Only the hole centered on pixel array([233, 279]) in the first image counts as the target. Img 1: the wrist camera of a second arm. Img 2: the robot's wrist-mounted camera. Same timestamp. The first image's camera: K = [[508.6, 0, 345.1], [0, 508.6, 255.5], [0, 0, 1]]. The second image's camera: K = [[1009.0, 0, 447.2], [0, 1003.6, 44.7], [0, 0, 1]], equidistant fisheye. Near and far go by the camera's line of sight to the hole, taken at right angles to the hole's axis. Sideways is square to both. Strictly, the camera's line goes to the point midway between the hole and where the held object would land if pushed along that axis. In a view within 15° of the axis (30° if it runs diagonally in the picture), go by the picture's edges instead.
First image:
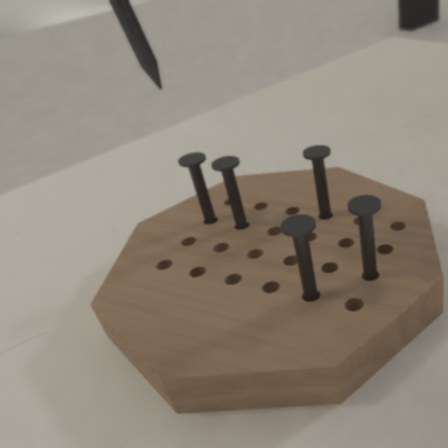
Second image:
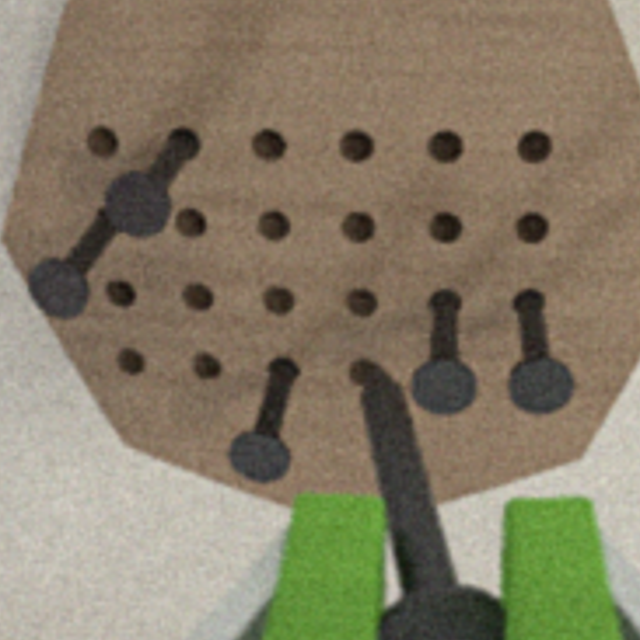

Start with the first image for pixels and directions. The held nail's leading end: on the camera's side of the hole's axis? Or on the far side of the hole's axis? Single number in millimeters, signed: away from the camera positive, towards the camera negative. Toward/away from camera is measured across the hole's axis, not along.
+6.4

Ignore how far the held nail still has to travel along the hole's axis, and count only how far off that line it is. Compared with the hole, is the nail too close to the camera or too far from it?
Too far

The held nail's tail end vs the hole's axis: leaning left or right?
left

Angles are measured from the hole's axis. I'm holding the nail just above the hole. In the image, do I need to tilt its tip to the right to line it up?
No

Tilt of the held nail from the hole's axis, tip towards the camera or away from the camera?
towards
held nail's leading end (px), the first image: (161, 89)
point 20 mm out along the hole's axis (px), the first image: (217, 226)
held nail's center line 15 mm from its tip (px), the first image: (131, 27)
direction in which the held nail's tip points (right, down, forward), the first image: [0.27, 0.80, 0.53]
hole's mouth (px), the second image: (356, 146)
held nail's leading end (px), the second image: (374, 363)
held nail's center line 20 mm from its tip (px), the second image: (403, 483)
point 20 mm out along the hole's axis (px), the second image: (343, 195)
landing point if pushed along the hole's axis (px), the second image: (401, 160)
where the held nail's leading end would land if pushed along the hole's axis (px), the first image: (218, 271)
